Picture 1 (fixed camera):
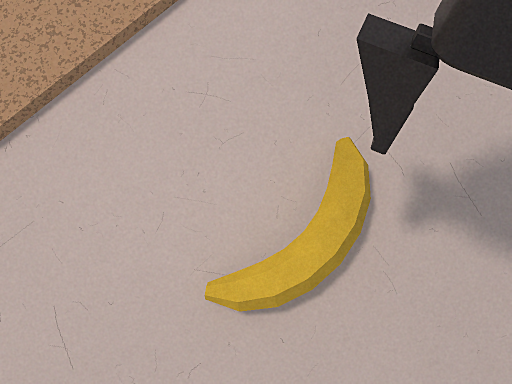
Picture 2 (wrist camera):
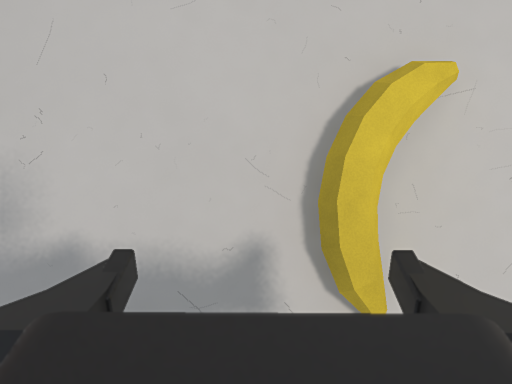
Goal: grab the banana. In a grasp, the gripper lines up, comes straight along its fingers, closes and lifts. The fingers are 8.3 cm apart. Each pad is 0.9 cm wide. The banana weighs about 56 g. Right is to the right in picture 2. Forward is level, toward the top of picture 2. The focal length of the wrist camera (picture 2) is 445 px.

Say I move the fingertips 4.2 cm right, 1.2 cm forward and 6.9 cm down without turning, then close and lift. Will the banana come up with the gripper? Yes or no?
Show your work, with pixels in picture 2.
Open fingertips: (262, 229) and (434, 229)
Their height above the table: 0.9 cm
Way in: clear.
The fingers overlap it by 1.9 cm from their tips.
Width at the pads: 2.7 cm
Once gripped, the pads press on it about 5° from head-on.
Weight: about 56 g
Center of mass: (370, 171)
The pads can hold that.
Answer: Yes
